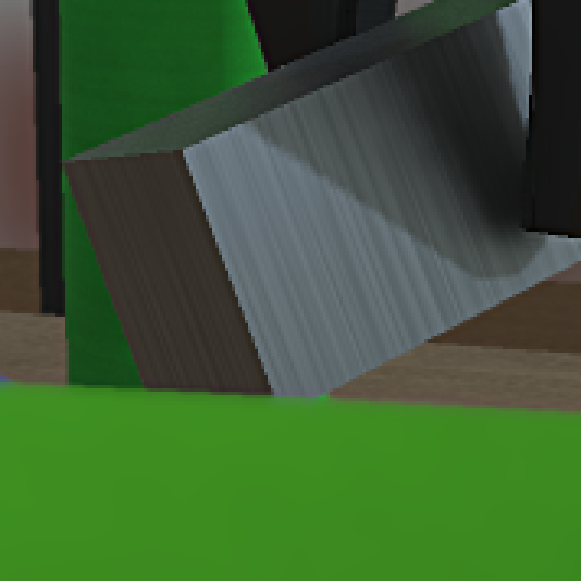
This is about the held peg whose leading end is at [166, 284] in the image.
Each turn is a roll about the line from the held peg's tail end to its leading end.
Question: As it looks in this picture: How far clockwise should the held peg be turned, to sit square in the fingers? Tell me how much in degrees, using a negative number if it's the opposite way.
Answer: 13
